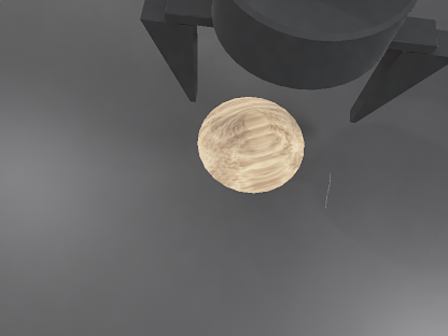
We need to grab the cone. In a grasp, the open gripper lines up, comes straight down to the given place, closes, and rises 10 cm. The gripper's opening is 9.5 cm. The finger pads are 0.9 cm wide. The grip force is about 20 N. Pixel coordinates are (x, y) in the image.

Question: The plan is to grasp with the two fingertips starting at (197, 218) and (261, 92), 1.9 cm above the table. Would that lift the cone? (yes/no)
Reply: no
